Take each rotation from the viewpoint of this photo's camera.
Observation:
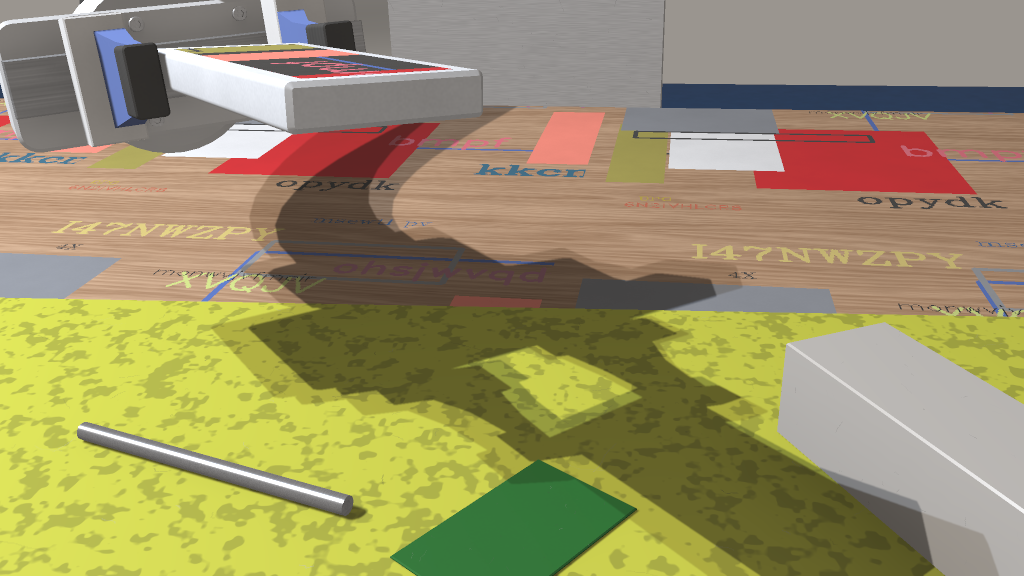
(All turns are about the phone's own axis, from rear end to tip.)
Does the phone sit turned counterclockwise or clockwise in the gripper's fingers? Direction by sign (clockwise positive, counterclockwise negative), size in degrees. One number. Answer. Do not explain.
5
